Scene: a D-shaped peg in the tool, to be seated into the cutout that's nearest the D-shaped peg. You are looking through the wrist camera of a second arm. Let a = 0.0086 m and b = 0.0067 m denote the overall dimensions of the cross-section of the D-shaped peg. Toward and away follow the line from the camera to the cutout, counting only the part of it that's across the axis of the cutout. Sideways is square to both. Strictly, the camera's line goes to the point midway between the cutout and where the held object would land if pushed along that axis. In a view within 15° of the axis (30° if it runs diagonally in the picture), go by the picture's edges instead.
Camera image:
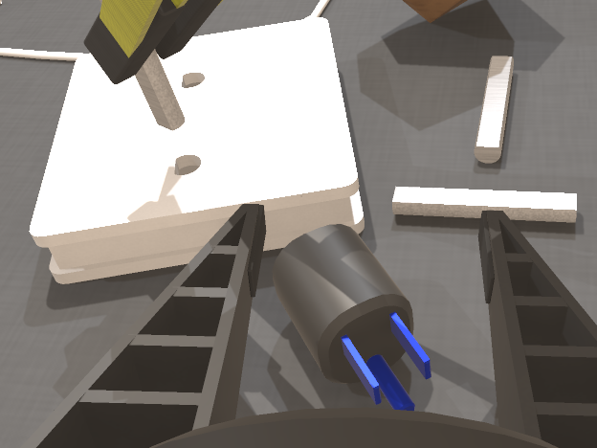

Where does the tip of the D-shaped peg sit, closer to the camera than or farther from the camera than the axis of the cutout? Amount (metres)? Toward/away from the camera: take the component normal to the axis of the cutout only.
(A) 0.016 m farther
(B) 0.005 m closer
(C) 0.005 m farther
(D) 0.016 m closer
C
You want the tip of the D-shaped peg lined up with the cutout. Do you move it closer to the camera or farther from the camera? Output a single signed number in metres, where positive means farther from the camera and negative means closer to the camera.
-0.005
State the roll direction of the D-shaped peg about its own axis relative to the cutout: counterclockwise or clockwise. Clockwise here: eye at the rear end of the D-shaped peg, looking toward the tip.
counterclockwise
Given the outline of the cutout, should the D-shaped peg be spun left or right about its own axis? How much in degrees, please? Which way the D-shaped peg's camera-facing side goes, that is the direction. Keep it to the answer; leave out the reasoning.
43° left
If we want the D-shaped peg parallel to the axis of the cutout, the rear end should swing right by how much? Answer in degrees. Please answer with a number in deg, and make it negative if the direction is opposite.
5
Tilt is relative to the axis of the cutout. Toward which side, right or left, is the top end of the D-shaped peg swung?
left
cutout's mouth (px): [185, 164]
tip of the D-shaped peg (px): [171, 123]
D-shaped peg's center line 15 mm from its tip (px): [152, 81]
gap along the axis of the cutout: 0.012 m
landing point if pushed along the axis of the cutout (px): [181, 155]
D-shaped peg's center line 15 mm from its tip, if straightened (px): [157, 80]
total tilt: 5°
